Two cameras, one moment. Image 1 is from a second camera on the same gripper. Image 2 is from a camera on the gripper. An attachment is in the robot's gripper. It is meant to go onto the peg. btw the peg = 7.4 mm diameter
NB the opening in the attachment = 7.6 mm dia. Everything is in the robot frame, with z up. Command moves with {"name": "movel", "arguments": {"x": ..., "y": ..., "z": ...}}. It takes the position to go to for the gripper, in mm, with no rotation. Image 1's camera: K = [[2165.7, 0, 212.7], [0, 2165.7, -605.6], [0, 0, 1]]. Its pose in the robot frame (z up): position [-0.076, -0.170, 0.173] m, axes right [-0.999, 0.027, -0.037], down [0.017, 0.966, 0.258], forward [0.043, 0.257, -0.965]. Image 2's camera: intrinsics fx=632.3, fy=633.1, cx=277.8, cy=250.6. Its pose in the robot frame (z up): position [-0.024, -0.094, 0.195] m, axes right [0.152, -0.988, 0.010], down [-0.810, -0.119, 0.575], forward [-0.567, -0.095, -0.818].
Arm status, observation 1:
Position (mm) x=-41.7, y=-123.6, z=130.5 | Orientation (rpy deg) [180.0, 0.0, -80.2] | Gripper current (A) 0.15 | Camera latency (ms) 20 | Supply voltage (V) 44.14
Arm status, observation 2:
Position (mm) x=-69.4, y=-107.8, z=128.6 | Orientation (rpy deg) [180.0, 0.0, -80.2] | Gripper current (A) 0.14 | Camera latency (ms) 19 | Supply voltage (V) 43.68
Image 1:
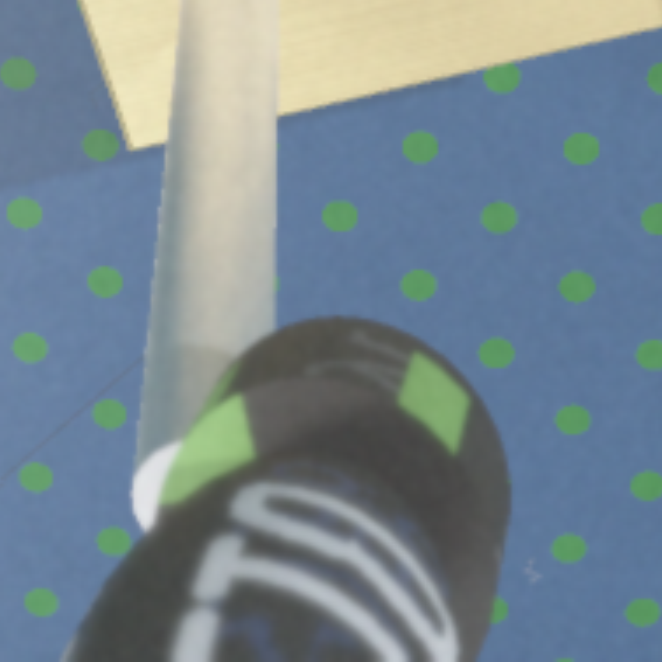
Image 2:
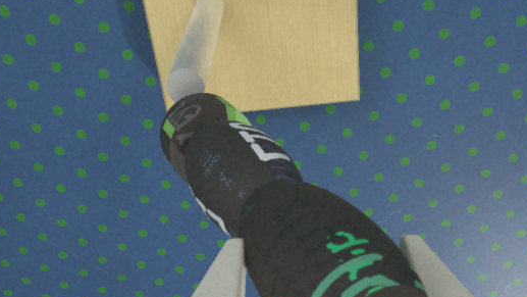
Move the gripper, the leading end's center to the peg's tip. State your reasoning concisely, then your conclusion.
Now at x=-69.4, y=-107.8, z=128.6
Move by x=7.8, y=3.9, z=-3.0
x: -69.4 + 7.8 = -61.6
y: -107.8 + 3.9 = -103.9
z: 128.6 - 3.0 = 125.6
Final answer: {"name": "movel", "arguments": {"x": -61.6, "y": -103.9, "z": 125.6}}
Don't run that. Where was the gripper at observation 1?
x=-41.7, y=-123.6, z=130.5
